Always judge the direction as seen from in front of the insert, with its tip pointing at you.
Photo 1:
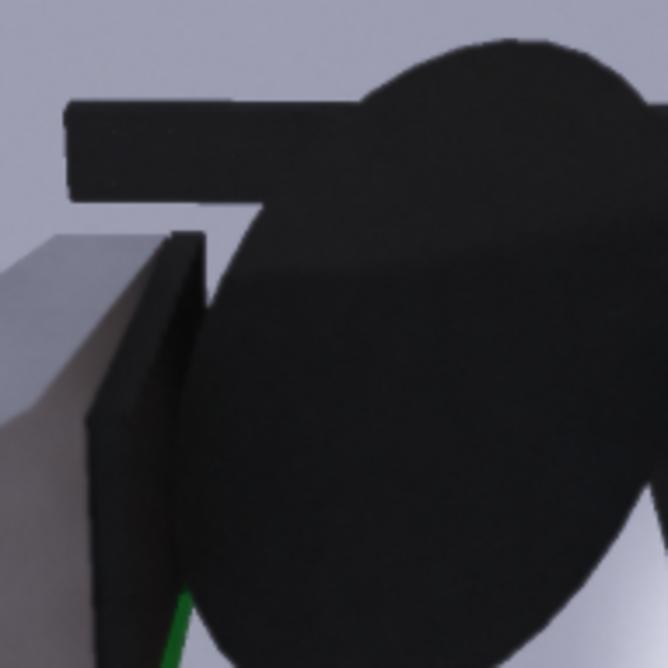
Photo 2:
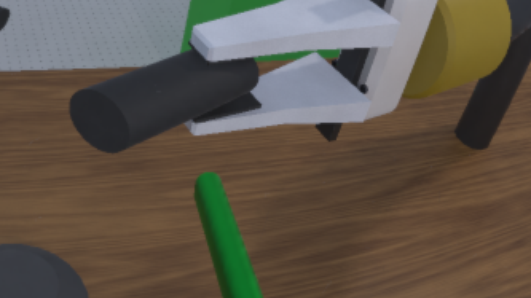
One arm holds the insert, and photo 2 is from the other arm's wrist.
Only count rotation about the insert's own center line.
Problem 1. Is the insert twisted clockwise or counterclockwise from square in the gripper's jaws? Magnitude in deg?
Counterclockwise, 25°
